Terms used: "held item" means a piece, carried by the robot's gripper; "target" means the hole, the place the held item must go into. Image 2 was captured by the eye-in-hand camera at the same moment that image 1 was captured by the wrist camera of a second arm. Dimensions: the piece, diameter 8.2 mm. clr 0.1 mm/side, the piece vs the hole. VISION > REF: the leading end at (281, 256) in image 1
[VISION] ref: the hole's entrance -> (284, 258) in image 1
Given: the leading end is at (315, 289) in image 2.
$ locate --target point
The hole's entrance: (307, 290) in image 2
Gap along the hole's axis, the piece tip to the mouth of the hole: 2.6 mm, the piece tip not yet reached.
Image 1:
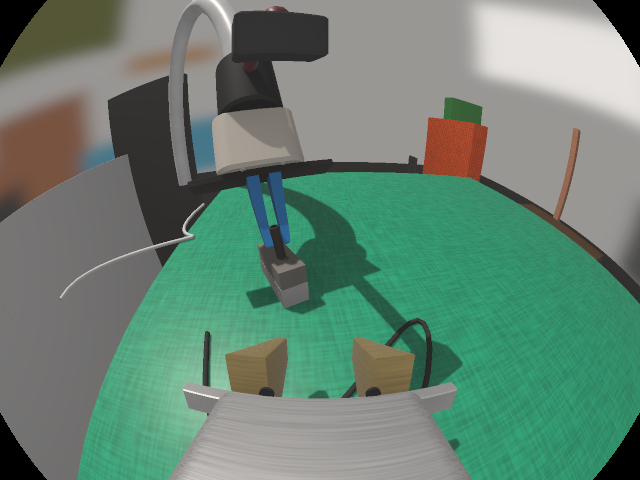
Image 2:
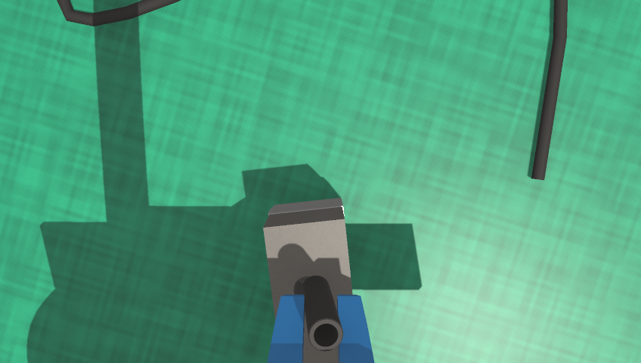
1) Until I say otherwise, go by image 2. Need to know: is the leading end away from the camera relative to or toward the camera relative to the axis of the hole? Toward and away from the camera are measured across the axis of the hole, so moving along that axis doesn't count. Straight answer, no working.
toward

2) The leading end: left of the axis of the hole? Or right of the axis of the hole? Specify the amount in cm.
right, 0.2 cm

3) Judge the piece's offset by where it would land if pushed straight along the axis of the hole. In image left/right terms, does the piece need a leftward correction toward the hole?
Yes

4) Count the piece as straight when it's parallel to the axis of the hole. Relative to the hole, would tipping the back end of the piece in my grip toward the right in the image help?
No

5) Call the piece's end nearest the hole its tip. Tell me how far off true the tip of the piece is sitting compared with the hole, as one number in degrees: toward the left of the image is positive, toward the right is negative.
5°
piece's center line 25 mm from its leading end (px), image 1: (274, 230)
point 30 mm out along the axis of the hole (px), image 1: (279, 226)
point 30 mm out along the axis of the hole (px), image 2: (304, 337)
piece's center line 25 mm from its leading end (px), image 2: (324, 327)
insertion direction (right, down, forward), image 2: [0.00, -0.16, 0.99]
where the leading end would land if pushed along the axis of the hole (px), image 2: (315, 285)
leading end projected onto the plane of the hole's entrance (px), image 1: (281, 259)
